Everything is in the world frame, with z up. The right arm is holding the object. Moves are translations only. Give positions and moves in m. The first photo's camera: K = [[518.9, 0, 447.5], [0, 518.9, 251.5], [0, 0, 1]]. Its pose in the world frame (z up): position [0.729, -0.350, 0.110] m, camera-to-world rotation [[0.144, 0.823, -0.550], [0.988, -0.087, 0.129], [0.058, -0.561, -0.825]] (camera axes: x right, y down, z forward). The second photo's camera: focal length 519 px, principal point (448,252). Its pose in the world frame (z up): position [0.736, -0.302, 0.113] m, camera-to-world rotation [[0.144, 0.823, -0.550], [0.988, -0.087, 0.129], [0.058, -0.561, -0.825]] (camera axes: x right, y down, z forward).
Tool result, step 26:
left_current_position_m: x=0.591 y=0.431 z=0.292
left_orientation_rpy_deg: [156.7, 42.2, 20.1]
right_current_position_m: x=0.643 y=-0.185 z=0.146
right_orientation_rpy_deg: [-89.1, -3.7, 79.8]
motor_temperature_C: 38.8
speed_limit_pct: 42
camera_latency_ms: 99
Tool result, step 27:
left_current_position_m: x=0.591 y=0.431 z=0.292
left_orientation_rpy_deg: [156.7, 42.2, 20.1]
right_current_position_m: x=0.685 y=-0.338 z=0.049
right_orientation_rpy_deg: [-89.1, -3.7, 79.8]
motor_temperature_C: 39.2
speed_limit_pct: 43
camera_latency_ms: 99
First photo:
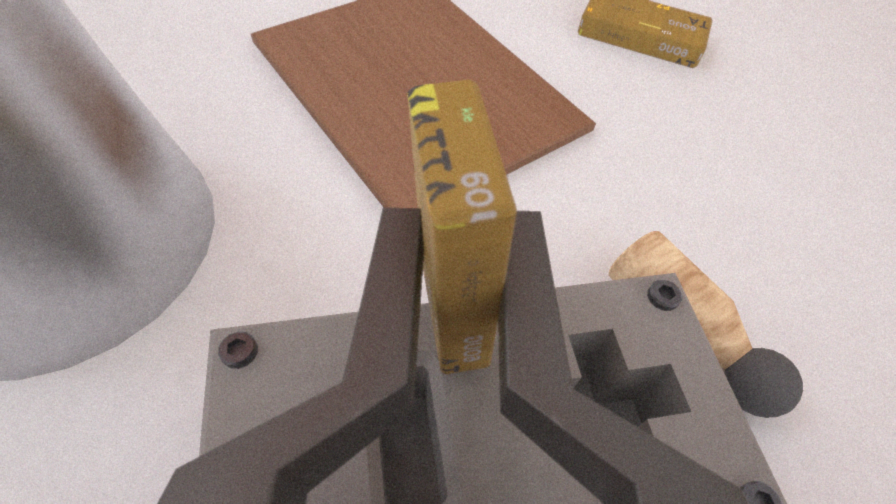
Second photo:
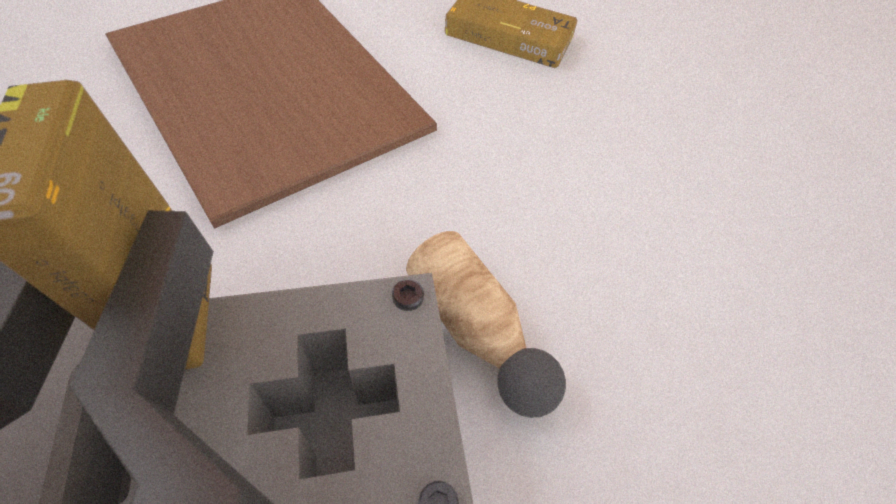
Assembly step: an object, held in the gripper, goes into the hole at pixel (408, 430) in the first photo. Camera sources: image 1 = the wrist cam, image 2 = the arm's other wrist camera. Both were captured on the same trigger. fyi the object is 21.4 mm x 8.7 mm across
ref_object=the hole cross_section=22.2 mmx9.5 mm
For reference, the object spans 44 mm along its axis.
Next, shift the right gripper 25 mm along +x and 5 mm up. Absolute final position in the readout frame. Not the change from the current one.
x=0.710 y=-0.338 z=0.054
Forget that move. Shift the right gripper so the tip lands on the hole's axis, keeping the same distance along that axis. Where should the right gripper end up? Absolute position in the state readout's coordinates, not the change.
x=0.704 y=-0.348 z=0.049
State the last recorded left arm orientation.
[156.7, 42.2, 20.1]
